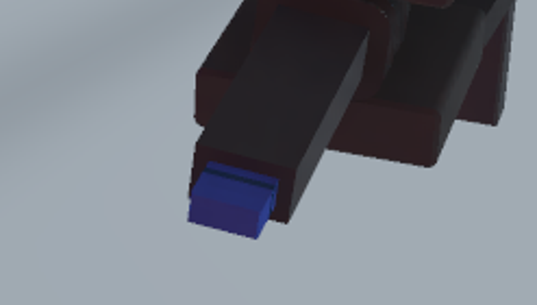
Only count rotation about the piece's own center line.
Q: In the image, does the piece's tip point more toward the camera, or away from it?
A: toward

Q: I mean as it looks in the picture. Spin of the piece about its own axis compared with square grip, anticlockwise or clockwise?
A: clockwise

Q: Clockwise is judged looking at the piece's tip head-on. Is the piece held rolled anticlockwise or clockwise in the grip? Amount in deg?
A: clockwise, 5°
